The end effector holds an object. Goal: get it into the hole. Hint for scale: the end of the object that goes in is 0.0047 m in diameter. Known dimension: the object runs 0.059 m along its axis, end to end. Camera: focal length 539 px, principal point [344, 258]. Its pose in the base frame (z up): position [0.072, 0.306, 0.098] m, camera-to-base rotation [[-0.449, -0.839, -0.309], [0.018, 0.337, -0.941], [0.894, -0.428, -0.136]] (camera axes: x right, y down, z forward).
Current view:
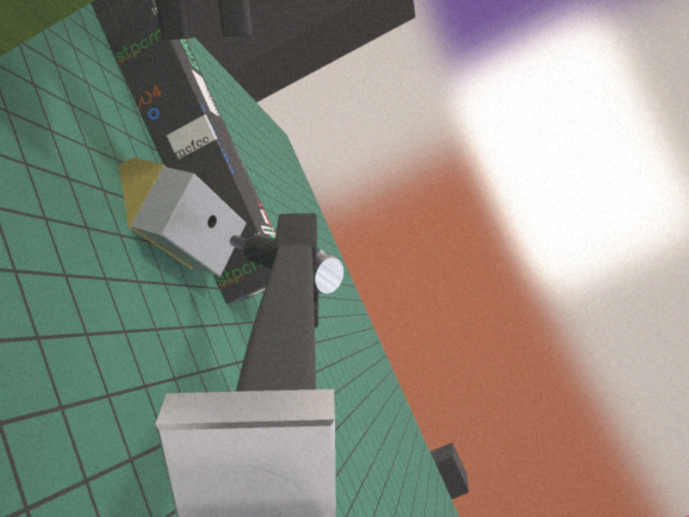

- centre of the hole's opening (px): [212, 221]
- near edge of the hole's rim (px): [208, 220]
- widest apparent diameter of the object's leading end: 12 px
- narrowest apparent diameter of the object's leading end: 10 px
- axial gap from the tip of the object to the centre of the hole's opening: 15 mm
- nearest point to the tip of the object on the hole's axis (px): [239, 229]
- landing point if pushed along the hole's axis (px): [206, 232]

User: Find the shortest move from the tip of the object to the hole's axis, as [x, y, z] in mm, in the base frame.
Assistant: [2.7, -2.7, 3.5]

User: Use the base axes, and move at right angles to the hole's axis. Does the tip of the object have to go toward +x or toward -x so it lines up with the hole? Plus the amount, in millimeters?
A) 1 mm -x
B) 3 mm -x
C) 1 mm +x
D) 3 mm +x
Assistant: D

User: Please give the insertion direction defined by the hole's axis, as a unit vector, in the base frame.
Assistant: [0.45, -0.50, -0.73]

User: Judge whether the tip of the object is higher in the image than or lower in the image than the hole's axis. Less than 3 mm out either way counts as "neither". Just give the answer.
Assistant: lower

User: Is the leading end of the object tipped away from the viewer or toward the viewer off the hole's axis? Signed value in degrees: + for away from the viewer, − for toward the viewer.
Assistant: +20
